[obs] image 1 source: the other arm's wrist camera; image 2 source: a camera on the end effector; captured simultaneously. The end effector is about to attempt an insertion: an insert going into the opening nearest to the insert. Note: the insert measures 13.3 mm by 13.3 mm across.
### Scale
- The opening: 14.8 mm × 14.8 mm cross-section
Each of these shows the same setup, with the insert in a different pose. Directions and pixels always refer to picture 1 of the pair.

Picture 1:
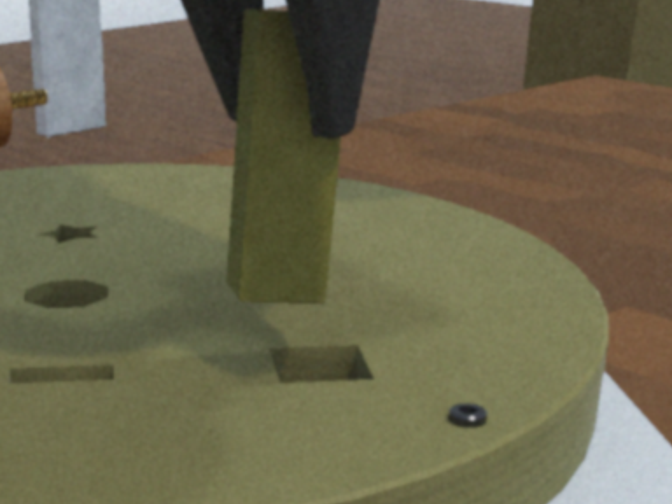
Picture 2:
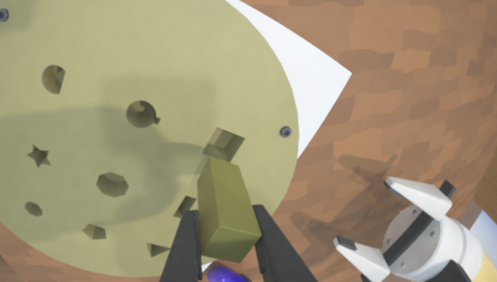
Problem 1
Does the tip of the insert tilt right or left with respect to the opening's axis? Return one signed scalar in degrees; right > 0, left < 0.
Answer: -3.4

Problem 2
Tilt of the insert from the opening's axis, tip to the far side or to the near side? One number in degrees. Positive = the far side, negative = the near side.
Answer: -7.5

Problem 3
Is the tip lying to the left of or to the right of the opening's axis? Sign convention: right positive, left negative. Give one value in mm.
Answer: -7.5

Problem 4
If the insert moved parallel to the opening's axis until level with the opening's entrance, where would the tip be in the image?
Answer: (273, 362)

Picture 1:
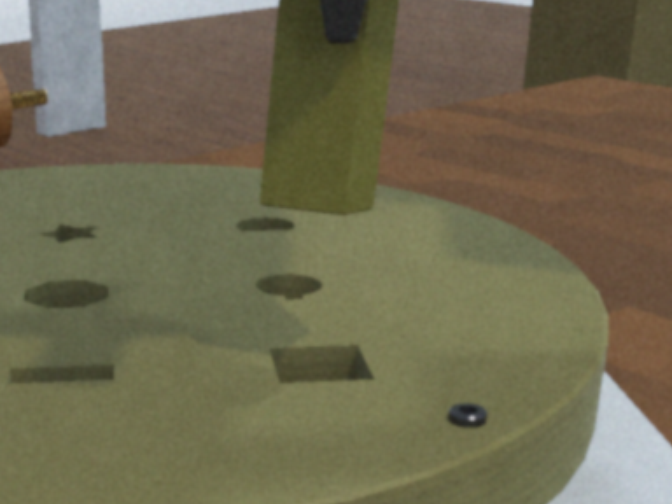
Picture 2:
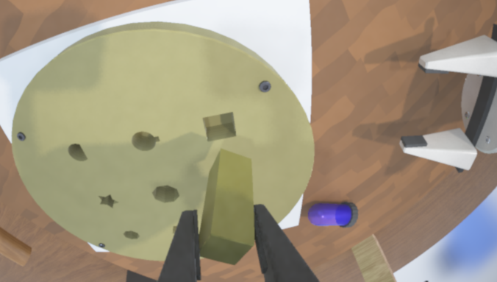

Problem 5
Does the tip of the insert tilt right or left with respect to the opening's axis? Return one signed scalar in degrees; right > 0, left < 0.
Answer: -4.5

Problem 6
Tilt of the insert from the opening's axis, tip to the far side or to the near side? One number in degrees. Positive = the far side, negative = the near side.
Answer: -10.2

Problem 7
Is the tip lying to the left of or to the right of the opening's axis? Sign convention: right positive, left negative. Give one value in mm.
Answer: -1.3

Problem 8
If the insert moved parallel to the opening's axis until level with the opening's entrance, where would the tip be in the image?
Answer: (311, 366)
